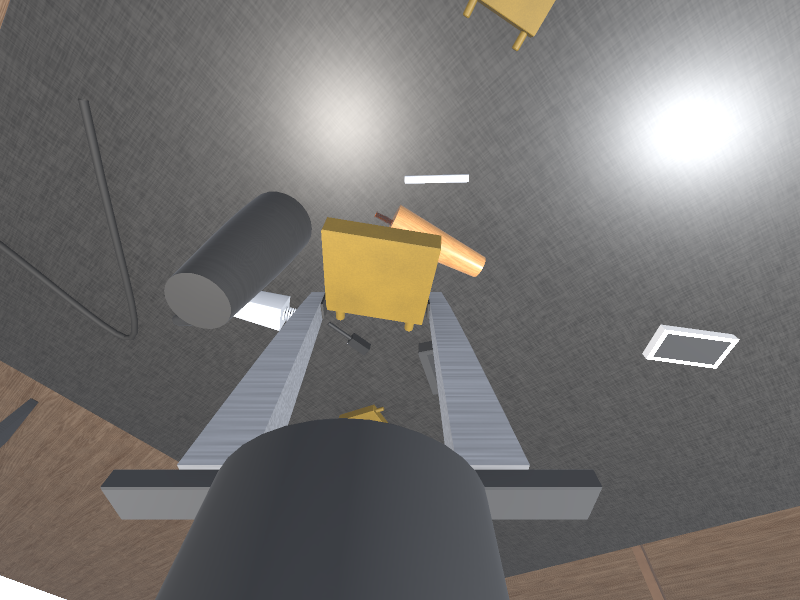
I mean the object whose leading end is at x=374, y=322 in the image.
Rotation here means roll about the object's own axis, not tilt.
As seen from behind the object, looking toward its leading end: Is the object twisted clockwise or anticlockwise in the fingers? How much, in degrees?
clockwise, 7°
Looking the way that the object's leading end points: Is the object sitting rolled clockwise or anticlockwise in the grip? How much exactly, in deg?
clockwise, 7°
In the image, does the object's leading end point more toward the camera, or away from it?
away
